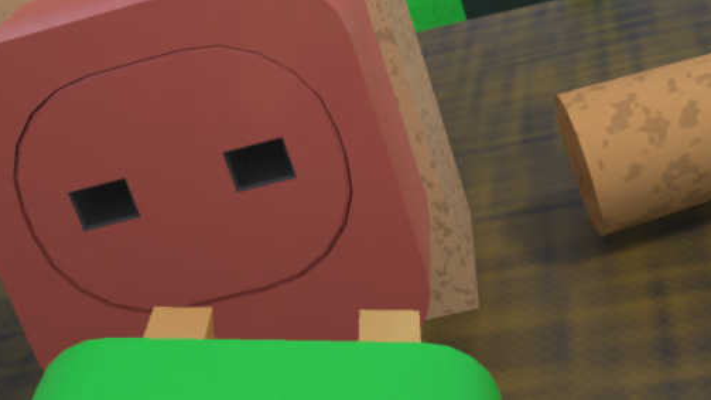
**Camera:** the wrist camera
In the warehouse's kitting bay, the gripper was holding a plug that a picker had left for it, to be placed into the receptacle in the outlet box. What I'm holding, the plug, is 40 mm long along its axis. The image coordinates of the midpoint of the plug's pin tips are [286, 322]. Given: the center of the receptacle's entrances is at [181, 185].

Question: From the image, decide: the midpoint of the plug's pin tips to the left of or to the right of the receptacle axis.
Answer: Right

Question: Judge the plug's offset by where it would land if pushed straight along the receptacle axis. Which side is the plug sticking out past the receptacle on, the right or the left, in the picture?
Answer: right

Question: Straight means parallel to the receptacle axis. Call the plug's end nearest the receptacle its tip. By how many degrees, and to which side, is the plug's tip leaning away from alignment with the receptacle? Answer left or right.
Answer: 2 degrees, left

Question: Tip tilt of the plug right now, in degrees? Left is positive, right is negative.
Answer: +2°

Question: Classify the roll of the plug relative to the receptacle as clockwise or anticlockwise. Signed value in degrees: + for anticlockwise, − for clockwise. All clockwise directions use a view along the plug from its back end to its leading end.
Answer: -17

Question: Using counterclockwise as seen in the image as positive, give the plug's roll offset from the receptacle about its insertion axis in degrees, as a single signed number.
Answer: -17

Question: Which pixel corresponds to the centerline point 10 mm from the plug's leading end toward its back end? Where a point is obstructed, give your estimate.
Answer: [278, 379]

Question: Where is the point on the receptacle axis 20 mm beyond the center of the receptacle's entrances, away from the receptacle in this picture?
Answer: [145, 263]

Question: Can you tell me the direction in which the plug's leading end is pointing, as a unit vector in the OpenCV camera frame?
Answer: [0.04, -0.31, 0.95]

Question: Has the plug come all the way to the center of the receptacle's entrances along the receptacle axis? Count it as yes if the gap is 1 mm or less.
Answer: No

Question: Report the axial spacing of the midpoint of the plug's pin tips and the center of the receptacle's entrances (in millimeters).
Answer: 28 mm

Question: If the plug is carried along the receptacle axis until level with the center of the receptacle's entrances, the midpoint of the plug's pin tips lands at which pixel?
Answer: [311, 200]

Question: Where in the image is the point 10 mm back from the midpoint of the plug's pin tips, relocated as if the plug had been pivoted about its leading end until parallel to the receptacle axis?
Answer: [275, 379]
